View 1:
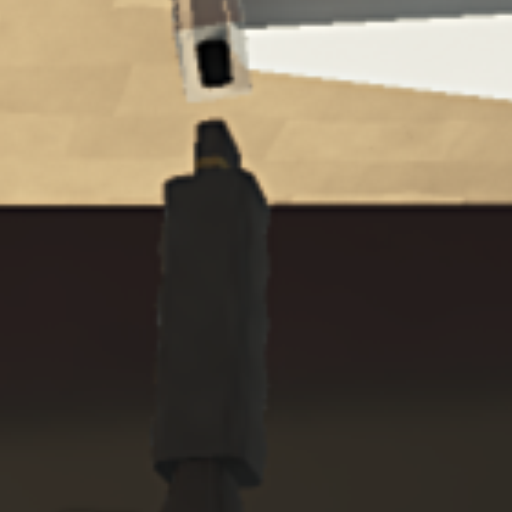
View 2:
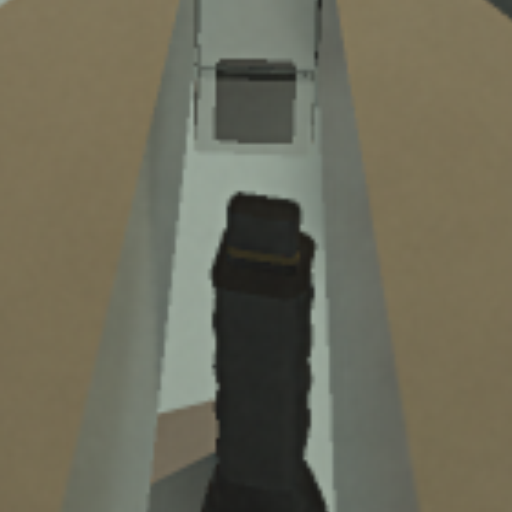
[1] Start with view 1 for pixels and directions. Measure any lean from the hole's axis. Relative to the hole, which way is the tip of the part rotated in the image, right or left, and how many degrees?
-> Right, 6 degrees

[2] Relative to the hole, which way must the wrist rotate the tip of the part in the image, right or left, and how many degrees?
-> Left, 6 degrees

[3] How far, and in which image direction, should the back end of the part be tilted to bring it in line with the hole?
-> 6° to the right

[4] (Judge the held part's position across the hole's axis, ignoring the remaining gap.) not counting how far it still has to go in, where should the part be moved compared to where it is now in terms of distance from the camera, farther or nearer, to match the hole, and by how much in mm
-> nearer, 1.3 mm

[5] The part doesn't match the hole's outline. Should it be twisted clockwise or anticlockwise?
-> clockwise

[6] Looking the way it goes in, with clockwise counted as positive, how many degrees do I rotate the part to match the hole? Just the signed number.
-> +11

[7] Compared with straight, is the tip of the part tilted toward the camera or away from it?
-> The tip is tilted 2° toward the camera.

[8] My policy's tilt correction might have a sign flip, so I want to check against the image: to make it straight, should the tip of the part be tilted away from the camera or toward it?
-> The tip should be tilted away from the camera.
